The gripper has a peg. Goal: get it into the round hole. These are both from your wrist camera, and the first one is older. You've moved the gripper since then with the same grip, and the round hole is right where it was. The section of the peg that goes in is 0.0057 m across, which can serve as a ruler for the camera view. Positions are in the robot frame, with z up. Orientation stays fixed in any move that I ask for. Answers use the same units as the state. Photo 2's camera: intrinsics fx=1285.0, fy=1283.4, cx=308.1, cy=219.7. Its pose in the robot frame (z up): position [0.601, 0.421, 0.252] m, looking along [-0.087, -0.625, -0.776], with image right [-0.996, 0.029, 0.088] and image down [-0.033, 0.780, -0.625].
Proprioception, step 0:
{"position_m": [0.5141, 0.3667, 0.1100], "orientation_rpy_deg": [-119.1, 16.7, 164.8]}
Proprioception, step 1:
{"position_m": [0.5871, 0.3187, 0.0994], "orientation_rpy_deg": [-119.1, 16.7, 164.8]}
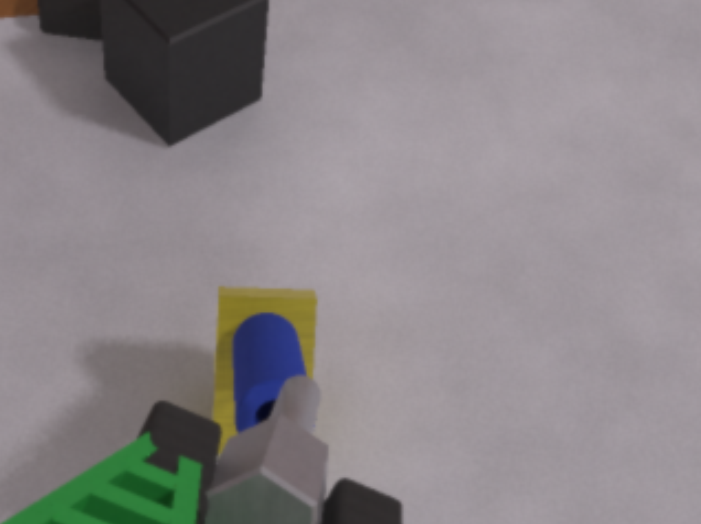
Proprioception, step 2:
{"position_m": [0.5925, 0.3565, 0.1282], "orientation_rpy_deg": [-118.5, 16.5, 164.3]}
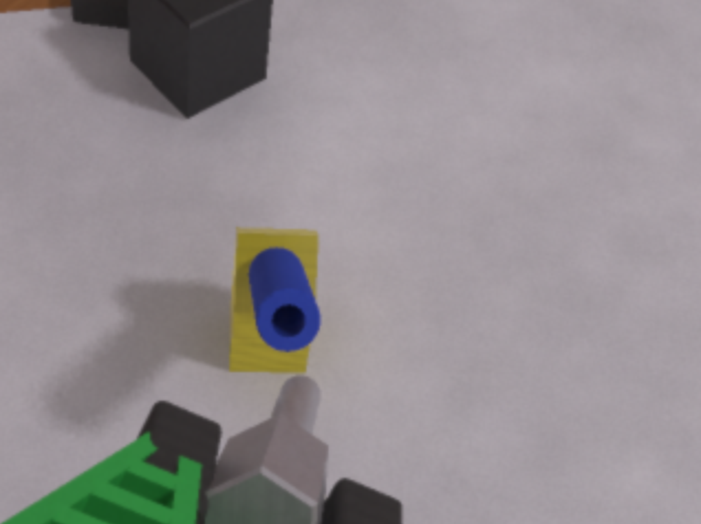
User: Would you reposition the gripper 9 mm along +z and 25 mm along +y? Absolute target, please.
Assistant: [0.5925, 0.3815, 0.1372]

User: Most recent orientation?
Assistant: [-118.5, 16.5, 164.3]

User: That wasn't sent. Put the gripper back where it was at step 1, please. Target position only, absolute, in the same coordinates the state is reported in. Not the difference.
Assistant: [0.5871, 0.3187, 0.0994]
